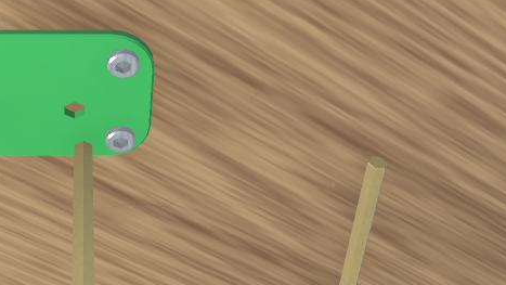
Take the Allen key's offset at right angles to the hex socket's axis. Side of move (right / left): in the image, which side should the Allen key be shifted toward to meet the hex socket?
Left
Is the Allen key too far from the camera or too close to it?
Too far from the camera, by 9.2 mm.
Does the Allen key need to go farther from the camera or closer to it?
Closer to the camera, by 9.2 mm.
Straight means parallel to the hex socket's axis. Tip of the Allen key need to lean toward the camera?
Yes
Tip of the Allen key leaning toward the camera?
No
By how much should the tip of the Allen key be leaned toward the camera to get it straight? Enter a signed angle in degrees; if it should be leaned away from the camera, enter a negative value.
11°
